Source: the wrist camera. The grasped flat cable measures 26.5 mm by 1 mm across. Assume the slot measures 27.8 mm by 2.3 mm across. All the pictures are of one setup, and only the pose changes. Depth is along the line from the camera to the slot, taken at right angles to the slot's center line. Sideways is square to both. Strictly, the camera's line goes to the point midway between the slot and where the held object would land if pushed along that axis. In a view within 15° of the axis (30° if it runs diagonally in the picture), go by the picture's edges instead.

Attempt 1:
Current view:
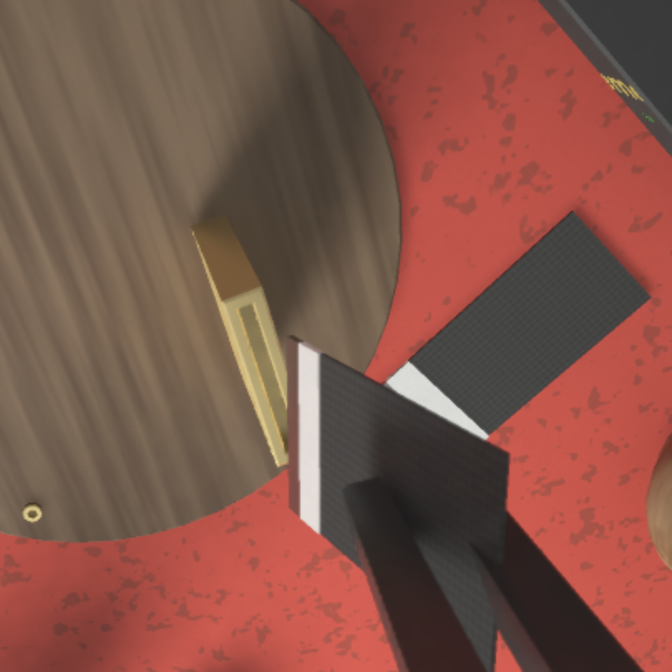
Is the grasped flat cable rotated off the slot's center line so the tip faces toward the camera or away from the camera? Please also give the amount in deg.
2 degrees away

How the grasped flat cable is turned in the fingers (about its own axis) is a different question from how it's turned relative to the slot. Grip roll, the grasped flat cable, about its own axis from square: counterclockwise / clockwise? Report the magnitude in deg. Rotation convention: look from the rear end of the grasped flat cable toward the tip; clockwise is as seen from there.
12 degrees clockwise

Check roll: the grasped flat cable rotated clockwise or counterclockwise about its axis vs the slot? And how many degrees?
17 degrees clockwise

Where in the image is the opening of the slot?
[270, 381]

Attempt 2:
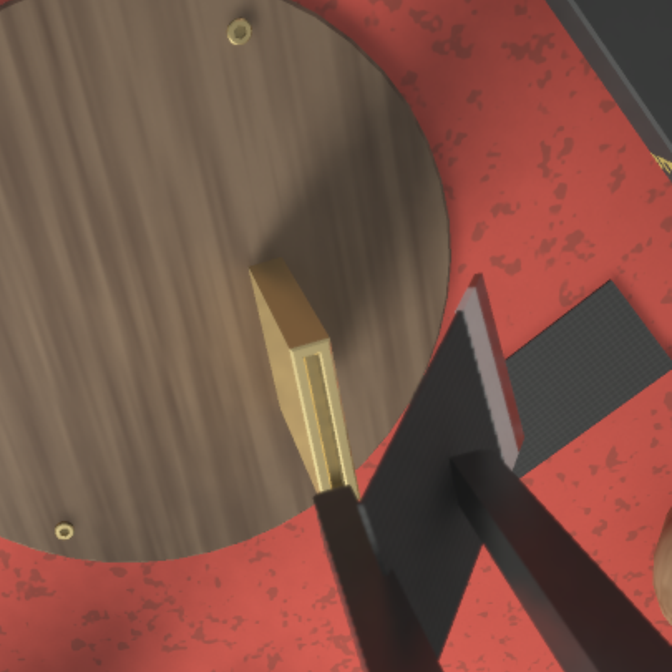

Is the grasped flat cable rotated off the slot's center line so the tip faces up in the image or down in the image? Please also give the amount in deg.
11 degrees up

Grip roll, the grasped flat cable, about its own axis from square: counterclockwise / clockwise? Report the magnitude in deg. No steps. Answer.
8 degrees counterclockwise

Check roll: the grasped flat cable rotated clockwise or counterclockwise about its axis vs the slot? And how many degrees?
7 degrees counterclockwise

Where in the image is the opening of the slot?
[327, 428]

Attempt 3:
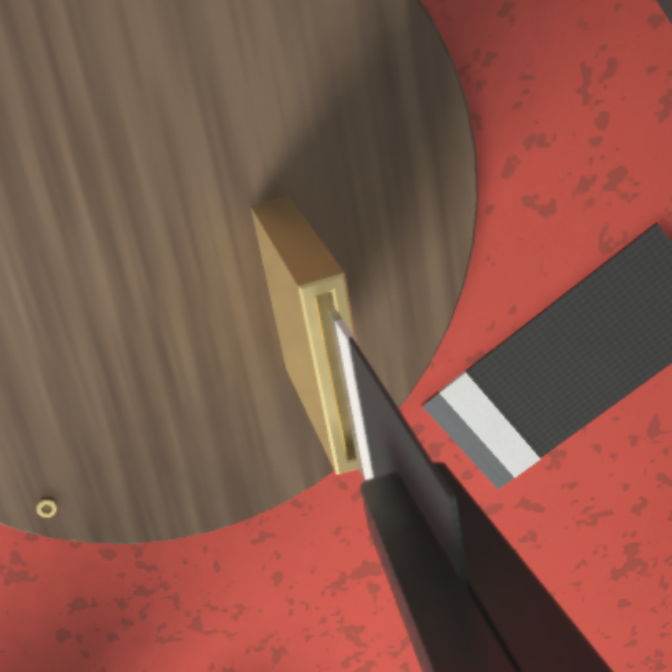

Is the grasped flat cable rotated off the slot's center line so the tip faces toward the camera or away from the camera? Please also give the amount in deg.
0 degrees

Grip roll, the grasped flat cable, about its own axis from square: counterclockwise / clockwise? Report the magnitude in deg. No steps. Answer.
0 degrees

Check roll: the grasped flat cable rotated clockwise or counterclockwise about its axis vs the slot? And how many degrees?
0 degrees

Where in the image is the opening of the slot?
[341, 380]

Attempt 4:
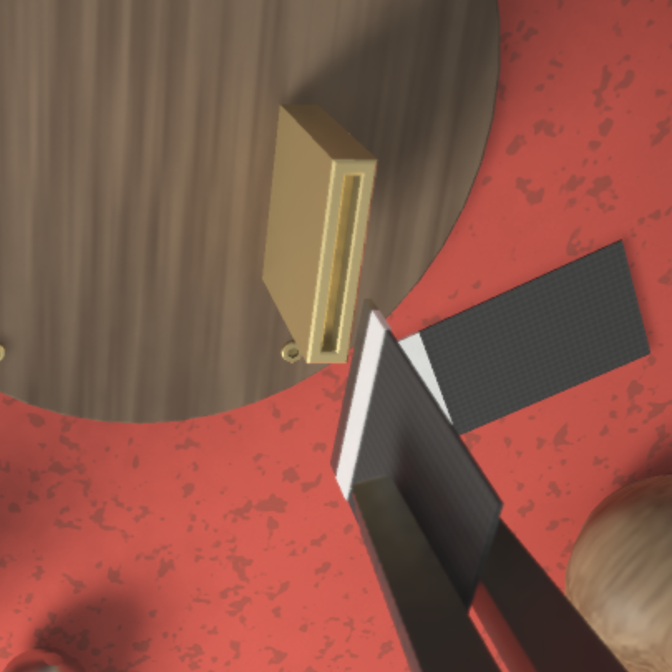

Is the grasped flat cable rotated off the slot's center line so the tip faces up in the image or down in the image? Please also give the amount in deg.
2 degrees up

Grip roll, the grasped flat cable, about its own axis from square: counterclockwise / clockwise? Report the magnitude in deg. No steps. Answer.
20 degrees clockwise

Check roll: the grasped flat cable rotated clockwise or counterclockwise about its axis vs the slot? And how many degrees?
2 degrees clockwise

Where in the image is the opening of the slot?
[341, 267]

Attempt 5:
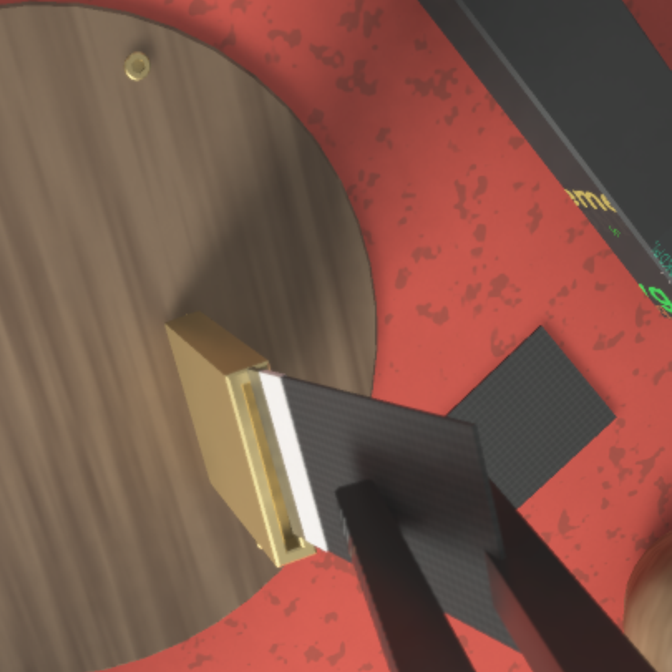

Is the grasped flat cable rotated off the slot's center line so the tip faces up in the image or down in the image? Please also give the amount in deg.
6 degrees down

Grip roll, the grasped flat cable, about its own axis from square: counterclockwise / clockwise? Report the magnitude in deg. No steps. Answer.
2 degrees counterclockwise

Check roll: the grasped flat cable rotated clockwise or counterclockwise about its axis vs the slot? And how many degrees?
0 degrees

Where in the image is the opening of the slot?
[273, 468]

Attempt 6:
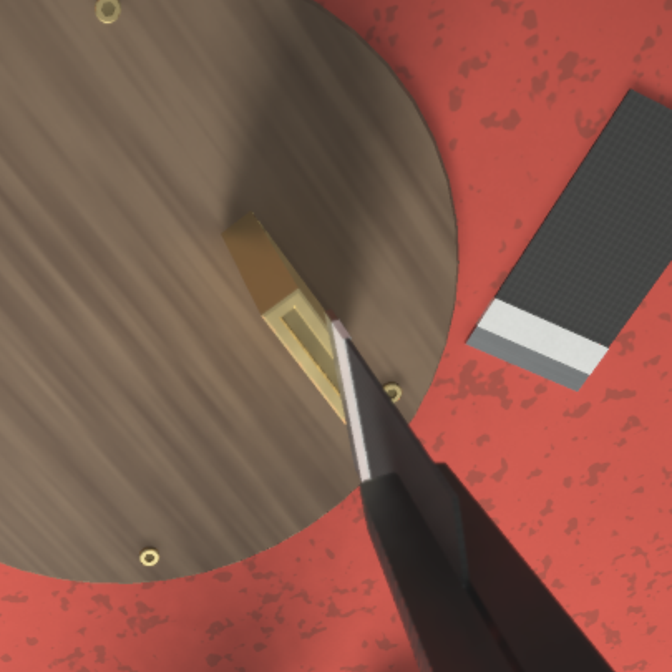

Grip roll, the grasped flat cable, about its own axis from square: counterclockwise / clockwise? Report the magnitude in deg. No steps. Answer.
0 degrees

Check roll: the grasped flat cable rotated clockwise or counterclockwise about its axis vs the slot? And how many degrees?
22 degrees clockwise

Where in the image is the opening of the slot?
[338, 379]

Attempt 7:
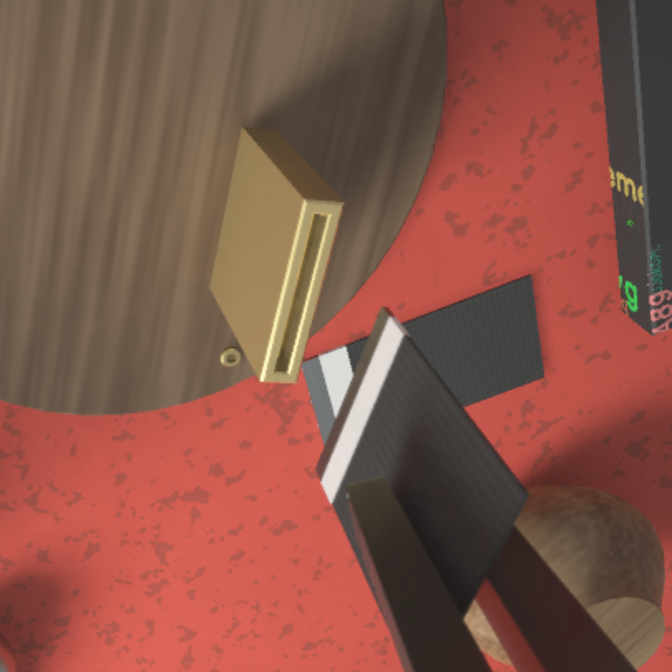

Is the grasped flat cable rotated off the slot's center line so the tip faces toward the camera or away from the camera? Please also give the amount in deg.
6 degrees away

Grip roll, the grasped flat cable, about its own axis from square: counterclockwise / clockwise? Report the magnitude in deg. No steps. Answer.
31 degrees clockwise

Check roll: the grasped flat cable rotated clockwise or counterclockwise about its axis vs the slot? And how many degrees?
7 degrees clockwise

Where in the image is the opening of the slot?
[300, 297]

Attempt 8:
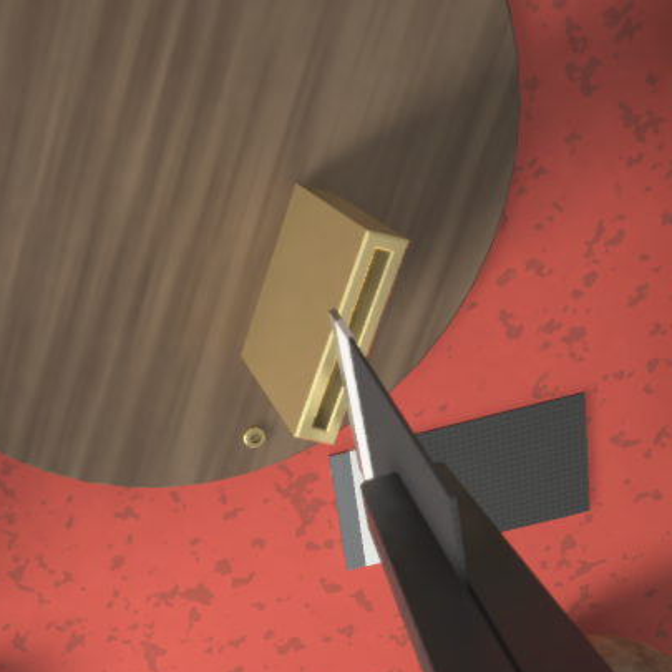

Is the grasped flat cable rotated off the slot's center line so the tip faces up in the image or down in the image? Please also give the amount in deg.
6 degrees up

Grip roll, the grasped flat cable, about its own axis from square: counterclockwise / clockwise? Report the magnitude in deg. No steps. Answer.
0 degrees

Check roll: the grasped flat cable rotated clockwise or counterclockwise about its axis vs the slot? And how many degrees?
31 degrees counterclockwise

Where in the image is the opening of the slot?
[350, 343]
